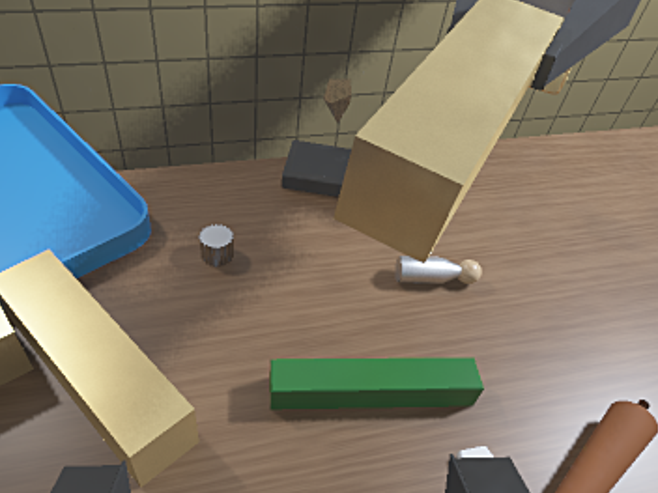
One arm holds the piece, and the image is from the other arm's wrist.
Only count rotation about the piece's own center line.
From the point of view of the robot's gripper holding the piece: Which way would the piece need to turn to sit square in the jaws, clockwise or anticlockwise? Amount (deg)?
6° clockwise
